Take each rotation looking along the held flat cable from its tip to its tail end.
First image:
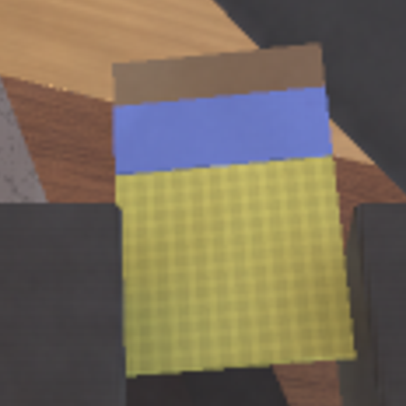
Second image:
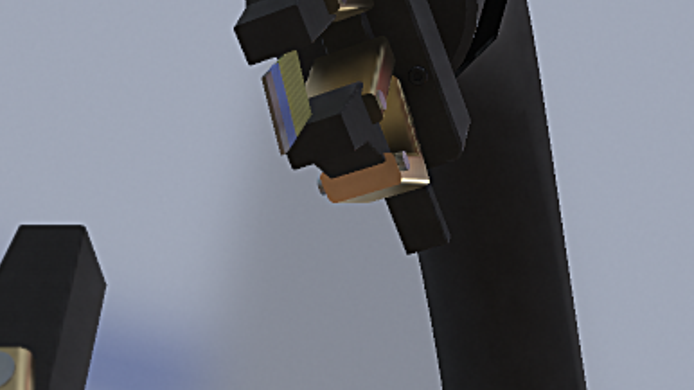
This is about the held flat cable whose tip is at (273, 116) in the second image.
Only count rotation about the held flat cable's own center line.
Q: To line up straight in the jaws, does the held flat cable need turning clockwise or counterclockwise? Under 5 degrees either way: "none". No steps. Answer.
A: counterclockwise
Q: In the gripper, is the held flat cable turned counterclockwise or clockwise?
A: clockwise
